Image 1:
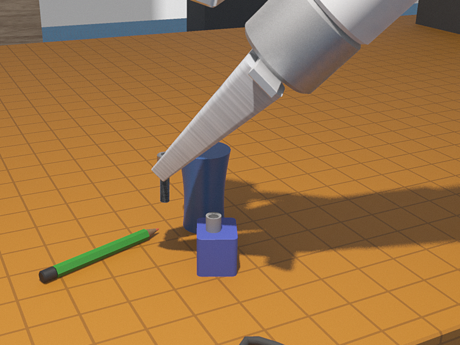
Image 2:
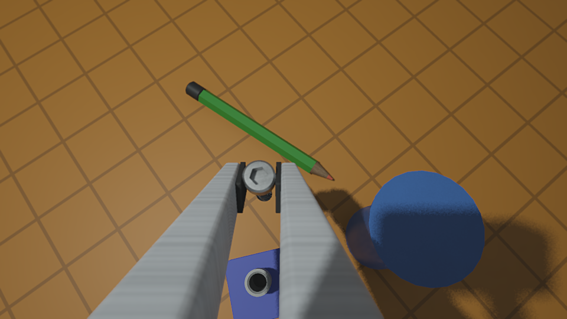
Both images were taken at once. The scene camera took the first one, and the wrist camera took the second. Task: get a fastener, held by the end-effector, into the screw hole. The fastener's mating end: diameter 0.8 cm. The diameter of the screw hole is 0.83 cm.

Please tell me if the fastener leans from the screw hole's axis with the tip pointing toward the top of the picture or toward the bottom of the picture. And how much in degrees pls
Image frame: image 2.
up, 1°

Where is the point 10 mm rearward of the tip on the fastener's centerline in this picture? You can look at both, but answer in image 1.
(164, 189)

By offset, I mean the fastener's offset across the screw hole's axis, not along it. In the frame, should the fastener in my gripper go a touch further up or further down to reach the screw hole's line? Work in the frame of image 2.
down

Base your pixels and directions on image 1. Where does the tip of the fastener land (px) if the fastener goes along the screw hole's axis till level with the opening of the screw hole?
(164, 208)

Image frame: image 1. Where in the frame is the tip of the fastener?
(164, 201)

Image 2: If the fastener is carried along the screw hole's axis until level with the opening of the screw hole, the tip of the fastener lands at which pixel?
(265, 196)

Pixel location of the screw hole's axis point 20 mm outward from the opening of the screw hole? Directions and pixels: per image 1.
(213, 192)

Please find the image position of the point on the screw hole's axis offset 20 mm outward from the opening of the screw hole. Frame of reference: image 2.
(254, 286)

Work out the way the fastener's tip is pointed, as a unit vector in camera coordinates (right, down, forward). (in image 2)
[-0.01, 0.26, 0.96]

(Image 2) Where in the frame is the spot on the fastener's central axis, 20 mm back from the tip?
(262, 186)

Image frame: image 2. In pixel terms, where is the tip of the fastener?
(264, 193)

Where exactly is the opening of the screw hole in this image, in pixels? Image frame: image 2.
(257, 282)

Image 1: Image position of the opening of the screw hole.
(213, 215)

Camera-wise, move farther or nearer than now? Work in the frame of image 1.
Nearer

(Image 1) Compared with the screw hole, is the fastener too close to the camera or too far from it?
Too far
